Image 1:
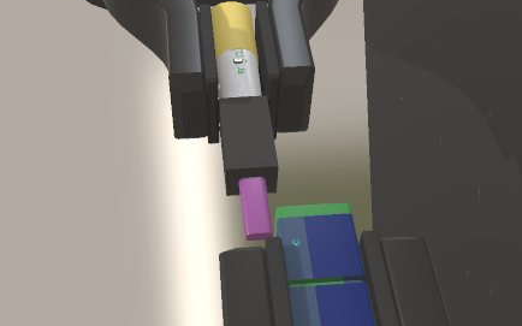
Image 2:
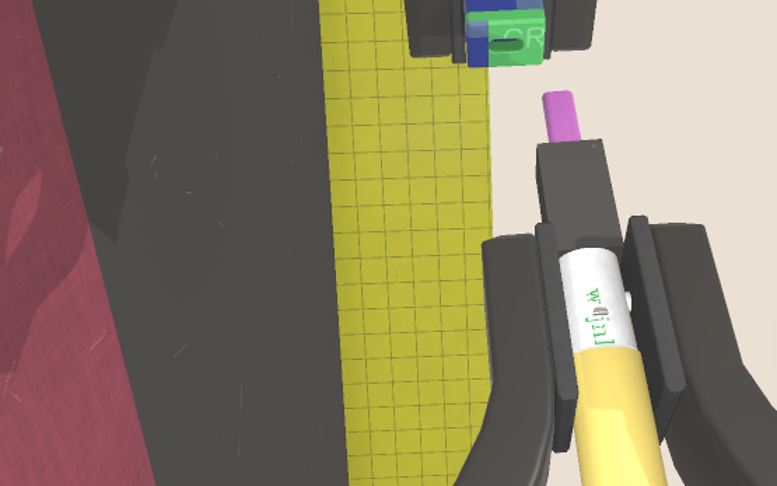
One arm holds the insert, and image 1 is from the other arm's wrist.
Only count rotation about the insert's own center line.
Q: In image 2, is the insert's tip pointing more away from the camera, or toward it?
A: Away
